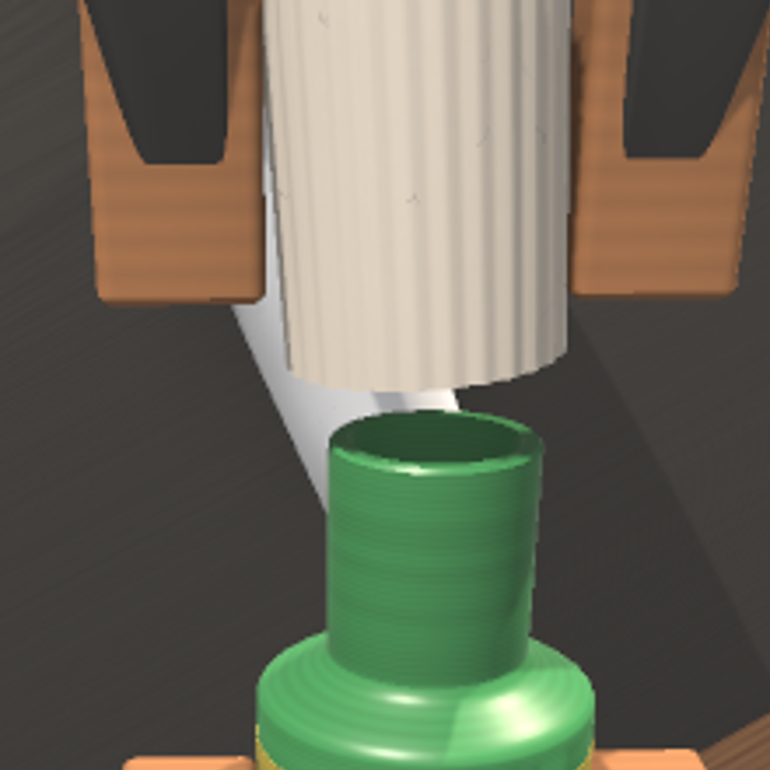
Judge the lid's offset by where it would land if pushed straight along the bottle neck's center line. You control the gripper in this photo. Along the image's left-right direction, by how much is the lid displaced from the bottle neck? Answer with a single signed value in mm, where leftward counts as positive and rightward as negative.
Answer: +1 mm
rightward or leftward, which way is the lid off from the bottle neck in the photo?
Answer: leftward
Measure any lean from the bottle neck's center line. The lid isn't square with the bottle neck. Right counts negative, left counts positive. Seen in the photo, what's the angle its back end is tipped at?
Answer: 4.3°
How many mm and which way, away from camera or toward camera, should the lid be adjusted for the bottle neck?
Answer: 2 mm toward the camera.
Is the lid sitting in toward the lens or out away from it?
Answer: out
